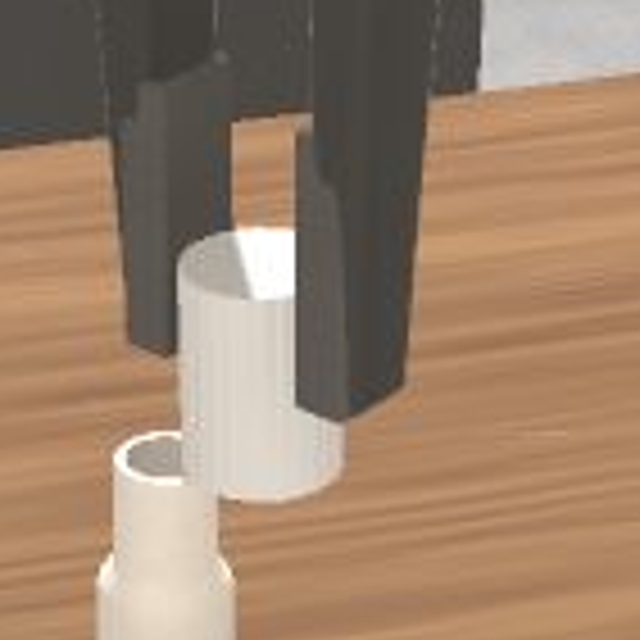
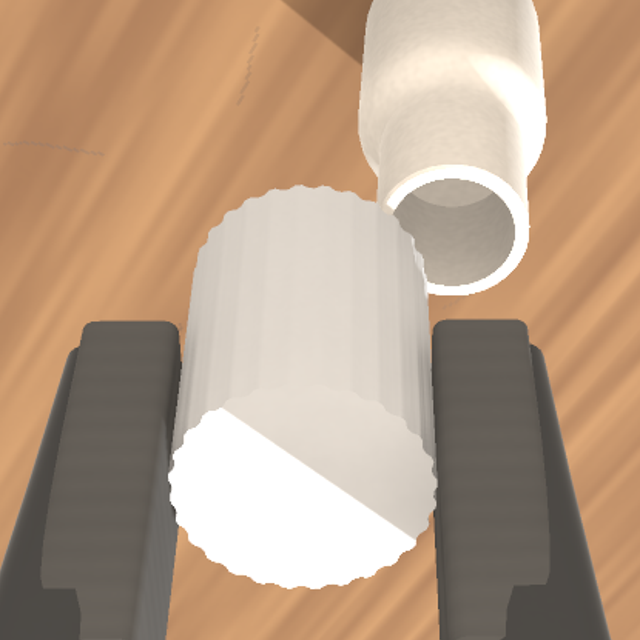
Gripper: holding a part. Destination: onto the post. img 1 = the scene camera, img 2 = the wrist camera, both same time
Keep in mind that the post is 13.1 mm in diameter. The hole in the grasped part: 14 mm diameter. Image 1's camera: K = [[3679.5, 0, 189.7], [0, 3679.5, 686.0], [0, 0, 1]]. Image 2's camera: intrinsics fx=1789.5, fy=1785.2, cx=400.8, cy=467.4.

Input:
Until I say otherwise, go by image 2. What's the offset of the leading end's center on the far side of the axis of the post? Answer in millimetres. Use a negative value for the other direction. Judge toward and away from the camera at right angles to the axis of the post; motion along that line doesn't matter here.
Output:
4.8
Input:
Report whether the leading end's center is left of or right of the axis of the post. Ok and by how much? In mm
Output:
Left, 11.8 mm
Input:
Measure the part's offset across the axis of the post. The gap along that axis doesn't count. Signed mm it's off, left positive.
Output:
11.8 mm
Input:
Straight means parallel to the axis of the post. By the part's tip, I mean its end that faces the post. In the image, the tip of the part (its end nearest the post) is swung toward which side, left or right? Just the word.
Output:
left
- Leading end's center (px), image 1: [262, 463]
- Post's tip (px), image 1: [166, 457]
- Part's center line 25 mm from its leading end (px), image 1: [260, 279]
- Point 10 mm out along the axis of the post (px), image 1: [167, 387]
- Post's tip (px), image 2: [452, 233]
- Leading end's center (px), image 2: [310, 286]
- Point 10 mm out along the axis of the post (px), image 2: [452, 299]
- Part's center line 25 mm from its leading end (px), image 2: [303, 472]
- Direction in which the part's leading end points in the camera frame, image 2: [-0.02, -0.64, 0.77]
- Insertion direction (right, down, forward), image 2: [0.02, -0.64, 0.77]
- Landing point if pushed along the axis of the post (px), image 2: [312, 272]
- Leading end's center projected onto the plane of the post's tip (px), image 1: [262, 477]
